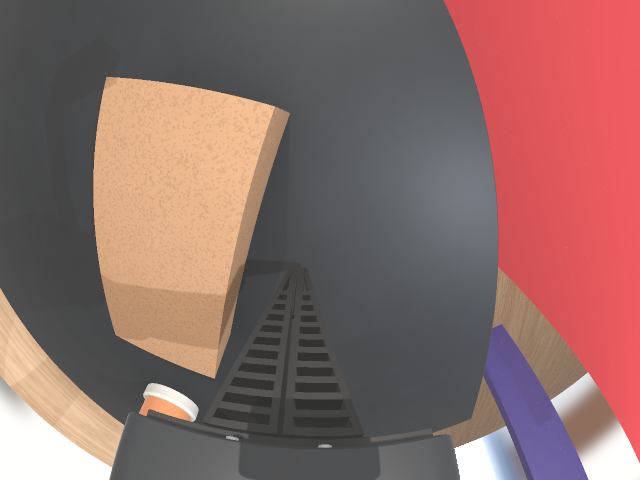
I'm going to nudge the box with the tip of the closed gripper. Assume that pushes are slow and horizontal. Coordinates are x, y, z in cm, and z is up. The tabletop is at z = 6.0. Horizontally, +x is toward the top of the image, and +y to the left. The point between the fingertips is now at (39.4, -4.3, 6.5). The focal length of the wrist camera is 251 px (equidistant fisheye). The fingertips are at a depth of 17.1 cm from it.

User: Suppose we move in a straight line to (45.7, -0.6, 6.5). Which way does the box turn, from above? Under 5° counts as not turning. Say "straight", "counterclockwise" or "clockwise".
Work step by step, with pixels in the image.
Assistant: The push goes from (298, 270) to (235, 181).
In the image, it goes mostly up.
The center of mass is at (172, 244). Projected to the push's height, it's at (185, 232).
The push's line passes right of the center of mass.
Pushing up, right of the center of mass, turns it counterclockwise.
Answer: counterclockwise
